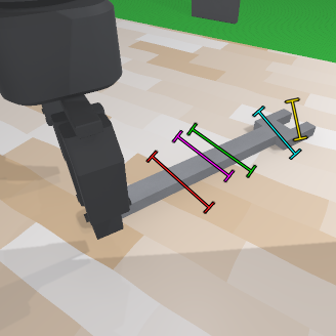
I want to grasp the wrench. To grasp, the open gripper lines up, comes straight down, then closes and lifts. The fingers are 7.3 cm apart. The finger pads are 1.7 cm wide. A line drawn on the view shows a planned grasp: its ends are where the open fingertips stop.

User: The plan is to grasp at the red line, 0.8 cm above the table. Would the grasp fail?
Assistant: No.
